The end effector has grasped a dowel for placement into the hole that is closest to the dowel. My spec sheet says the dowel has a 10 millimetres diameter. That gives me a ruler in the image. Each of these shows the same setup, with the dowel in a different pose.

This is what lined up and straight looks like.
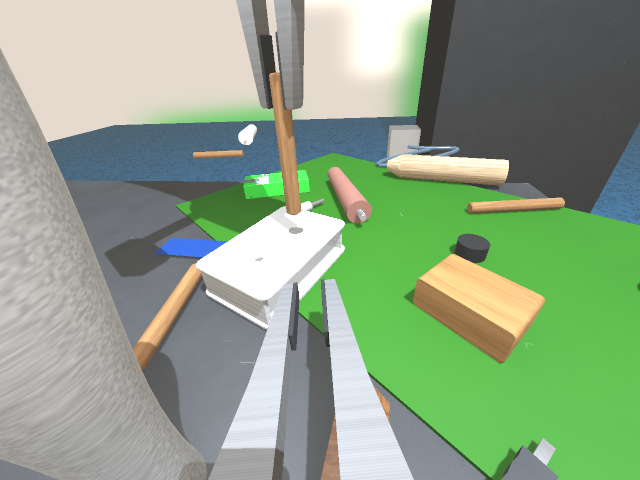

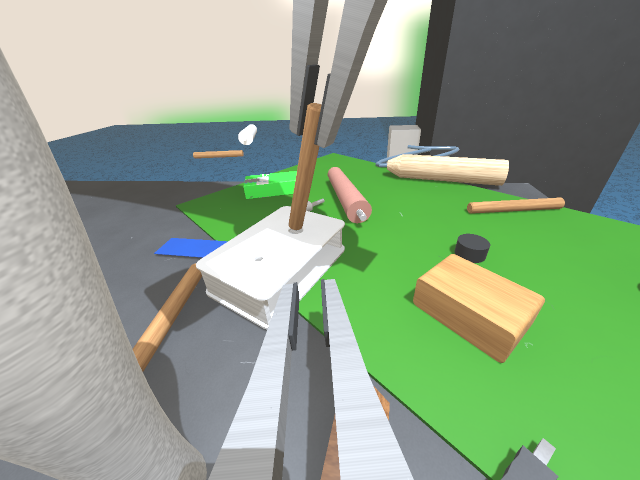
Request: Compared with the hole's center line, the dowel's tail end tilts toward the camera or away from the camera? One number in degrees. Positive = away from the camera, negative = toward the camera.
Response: -13
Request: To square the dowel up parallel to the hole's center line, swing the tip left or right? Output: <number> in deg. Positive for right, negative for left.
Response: 12
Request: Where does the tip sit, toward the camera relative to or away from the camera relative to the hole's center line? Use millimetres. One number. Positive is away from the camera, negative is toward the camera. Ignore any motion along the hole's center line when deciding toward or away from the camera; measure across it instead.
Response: -0.1

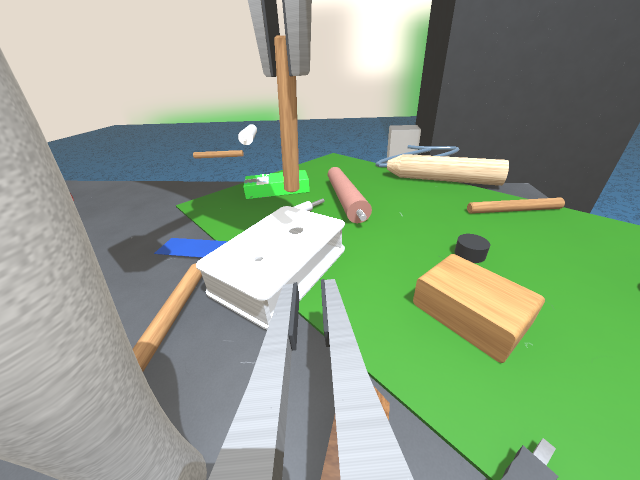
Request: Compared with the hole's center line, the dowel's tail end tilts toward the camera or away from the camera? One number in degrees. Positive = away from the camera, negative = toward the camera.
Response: -3
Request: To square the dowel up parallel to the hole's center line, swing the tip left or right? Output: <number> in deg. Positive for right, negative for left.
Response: 3
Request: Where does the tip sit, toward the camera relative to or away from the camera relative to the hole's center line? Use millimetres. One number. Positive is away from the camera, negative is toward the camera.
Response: 2.6

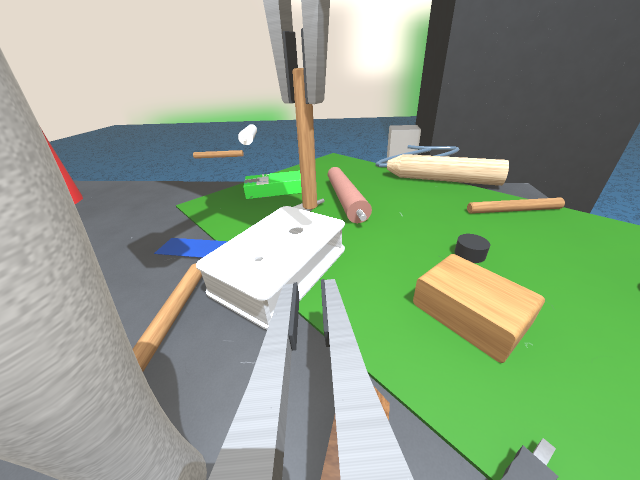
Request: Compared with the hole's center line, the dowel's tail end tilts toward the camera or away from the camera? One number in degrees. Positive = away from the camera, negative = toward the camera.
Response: 2
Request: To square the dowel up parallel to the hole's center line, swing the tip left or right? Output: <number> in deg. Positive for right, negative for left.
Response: 1
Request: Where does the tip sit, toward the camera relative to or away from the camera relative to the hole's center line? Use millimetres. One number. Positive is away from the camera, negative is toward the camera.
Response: 2.7

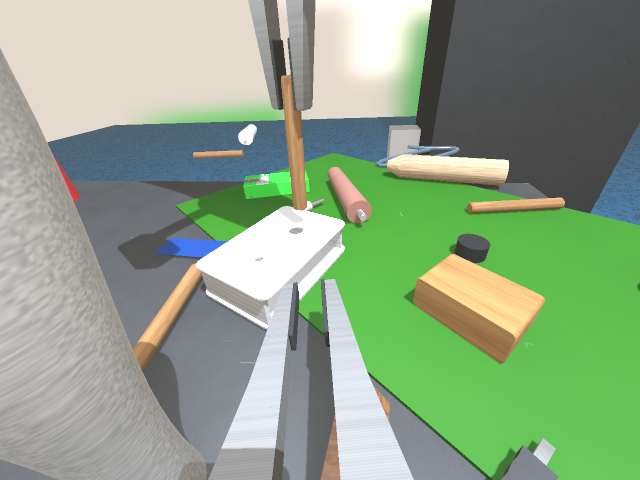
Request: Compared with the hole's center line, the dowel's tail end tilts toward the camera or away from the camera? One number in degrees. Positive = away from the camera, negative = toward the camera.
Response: -1
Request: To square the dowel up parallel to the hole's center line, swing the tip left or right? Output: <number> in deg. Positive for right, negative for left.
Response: 1
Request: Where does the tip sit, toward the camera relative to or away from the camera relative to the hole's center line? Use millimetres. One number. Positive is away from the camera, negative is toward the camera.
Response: 8.7

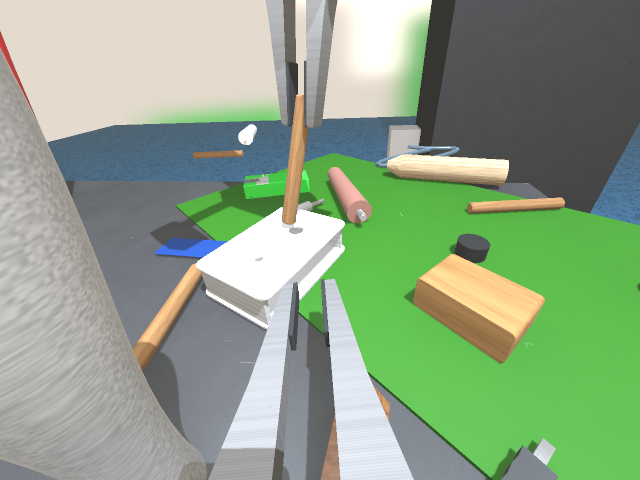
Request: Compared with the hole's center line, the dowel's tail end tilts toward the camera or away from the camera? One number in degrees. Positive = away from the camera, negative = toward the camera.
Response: 5
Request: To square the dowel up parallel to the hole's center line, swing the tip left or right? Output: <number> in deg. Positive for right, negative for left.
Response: 13
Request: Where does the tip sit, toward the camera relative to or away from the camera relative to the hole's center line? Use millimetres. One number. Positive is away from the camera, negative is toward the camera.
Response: 5.0

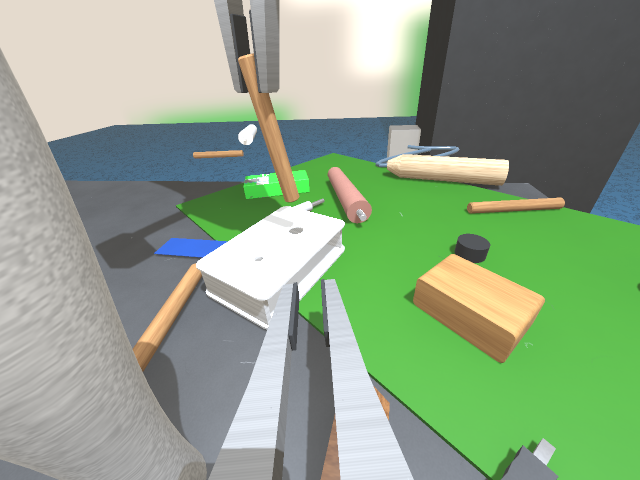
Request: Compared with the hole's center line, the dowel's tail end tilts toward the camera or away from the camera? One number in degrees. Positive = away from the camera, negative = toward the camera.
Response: 0
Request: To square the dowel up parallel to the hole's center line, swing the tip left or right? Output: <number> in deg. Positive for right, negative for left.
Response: -10
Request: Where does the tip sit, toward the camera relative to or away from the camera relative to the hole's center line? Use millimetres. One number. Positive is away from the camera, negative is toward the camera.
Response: -0.2

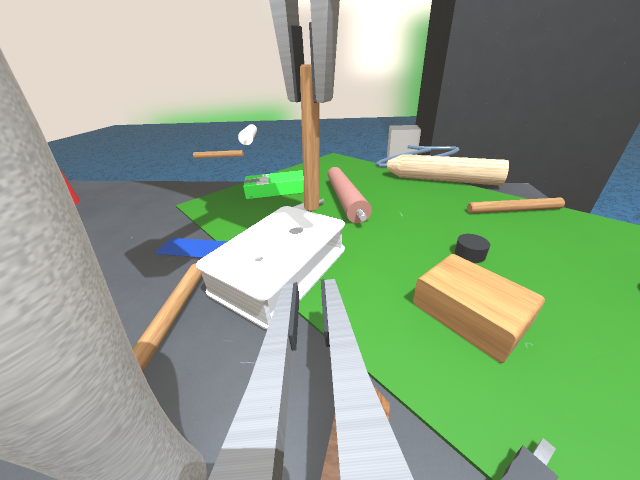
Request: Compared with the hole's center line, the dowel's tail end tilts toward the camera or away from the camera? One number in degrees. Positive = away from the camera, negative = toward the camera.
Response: 0
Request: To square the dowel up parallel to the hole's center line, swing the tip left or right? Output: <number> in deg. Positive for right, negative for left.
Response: 3
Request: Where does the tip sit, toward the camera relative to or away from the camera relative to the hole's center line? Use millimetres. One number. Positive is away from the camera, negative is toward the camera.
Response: -1.9
